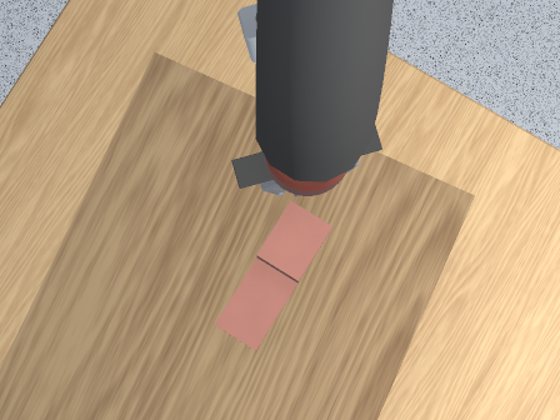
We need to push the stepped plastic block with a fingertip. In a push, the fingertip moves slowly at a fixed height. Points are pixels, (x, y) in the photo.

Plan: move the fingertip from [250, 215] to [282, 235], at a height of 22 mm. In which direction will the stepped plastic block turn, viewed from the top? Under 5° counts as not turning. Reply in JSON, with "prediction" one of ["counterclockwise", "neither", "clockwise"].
{"prediction": "clockwise"}

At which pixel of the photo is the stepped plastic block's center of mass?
[279, 266]
